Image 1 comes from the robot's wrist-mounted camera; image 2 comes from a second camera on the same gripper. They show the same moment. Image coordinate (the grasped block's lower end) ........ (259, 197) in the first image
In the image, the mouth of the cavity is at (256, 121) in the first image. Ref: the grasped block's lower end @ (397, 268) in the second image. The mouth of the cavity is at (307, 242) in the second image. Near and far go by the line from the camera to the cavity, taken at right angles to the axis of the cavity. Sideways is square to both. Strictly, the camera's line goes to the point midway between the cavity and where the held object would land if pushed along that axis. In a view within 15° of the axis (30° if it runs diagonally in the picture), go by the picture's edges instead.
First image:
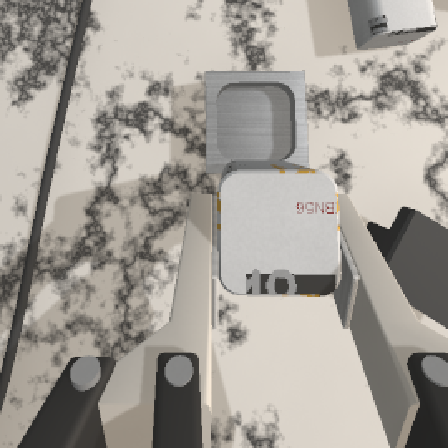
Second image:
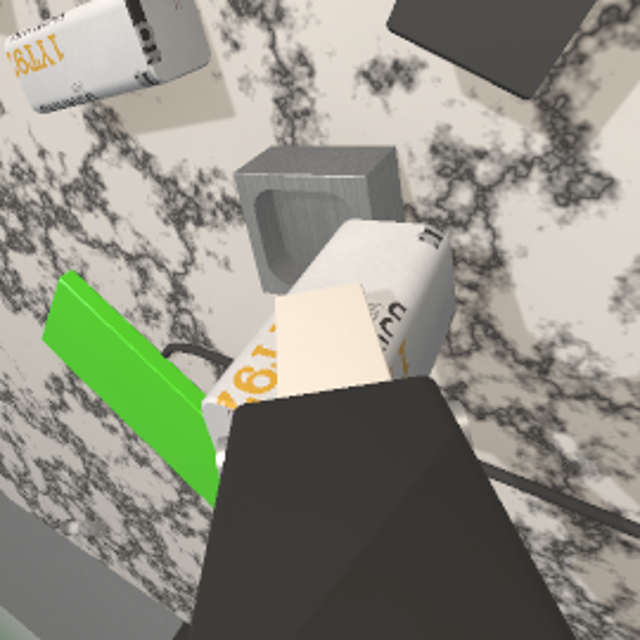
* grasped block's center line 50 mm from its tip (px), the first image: (272, 222)
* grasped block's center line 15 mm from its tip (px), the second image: (376, 305)
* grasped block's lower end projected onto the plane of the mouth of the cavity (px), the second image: (407, 253)
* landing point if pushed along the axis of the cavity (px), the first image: (257, 195)
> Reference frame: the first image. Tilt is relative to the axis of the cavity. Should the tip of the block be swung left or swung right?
It should be swung left.
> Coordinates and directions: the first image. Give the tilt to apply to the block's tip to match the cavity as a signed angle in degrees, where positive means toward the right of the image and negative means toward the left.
-2°
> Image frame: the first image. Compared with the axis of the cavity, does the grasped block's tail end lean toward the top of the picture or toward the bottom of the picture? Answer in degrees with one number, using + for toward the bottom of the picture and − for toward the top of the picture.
1
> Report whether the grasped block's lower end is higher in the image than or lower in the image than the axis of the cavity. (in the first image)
lower
